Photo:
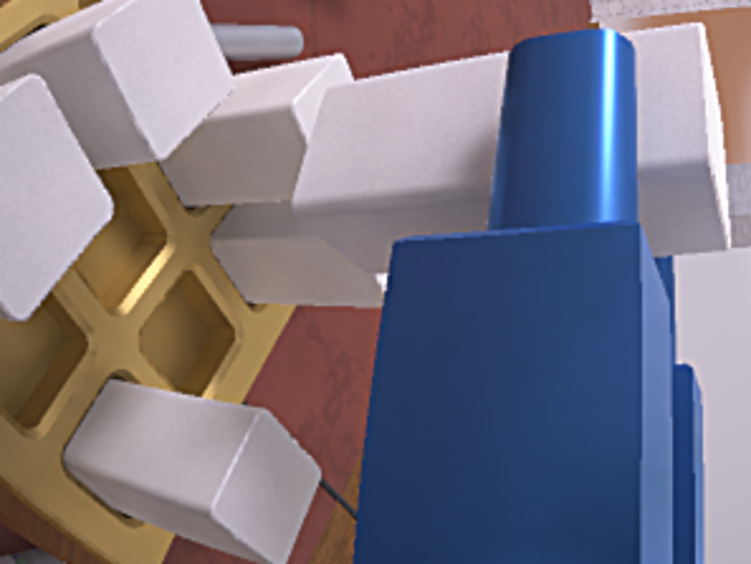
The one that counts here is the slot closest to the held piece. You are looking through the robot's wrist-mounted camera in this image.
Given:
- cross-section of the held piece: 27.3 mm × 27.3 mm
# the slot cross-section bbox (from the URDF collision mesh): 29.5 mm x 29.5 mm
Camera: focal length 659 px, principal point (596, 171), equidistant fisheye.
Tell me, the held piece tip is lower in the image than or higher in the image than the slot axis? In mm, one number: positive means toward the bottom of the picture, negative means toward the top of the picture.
-8
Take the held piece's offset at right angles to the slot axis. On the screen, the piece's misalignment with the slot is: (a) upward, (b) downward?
(a) upward
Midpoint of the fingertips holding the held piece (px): (601, 133)
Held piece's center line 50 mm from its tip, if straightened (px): (614, 161)
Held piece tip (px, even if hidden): (348, 182)
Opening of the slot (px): (117, 232)
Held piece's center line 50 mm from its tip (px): (612, 151)
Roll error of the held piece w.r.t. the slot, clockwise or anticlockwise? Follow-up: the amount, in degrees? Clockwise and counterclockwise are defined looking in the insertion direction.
Anticlockwise, 22.7°
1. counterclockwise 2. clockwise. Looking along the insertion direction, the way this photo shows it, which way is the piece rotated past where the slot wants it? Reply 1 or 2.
1
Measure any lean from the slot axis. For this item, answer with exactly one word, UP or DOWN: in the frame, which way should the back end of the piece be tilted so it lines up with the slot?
DOWN
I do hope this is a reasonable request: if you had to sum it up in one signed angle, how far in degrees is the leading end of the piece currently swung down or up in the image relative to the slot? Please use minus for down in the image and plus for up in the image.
-1.8°
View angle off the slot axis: 35.0°
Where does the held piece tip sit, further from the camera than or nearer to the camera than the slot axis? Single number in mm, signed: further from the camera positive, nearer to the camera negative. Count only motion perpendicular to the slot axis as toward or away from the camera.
-1
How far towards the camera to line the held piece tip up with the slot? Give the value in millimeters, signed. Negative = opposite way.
-1
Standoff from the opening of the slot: 77 mm
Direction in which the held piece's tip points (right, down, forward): [-0.97, 0.10, 0.24]
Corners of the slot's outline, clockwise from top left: (122, 150), (176, 238), (117, 315), (51, 225)
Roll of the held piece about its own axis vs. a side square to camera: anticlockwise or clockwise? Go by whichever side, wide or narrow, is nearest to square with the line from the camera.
Clockwise
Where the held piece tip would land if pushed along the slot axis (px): (111, 201)
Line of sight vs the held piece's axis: 54.6°
